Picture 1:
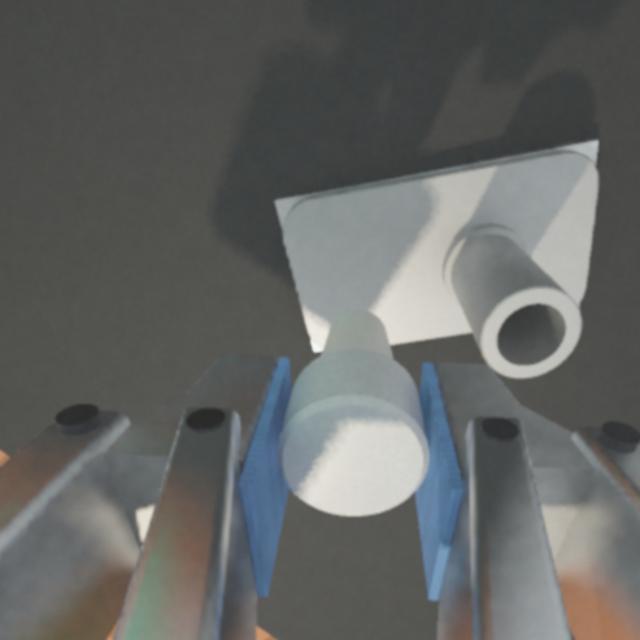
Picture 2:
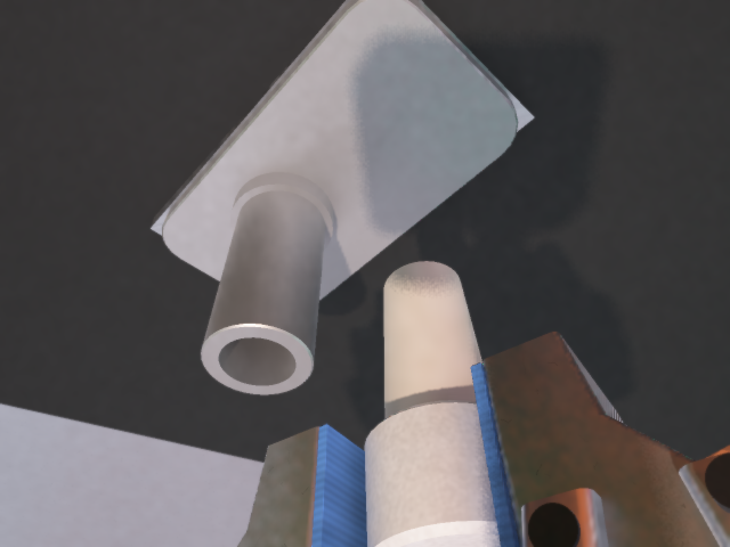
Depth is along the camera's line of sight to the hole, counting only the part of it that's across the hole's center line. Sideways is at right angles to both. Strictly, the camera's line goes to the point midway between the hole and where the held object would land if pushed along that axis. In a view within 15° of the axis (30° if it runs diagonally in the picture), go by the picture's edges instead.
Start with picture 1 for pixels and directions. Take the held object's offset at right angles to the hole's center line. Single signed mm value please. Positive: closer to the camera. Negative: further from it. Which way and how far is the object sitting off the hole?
16

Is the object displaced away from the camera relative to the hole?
No

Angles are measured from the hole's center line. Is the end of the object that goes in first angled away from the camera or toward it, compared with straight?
away

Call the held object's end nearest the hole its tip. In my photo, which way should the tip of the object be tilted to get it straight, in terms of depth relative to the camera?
Toward the camera

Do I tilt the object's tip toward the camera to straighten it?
Yes.

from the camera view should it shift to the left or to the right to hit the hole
to the right
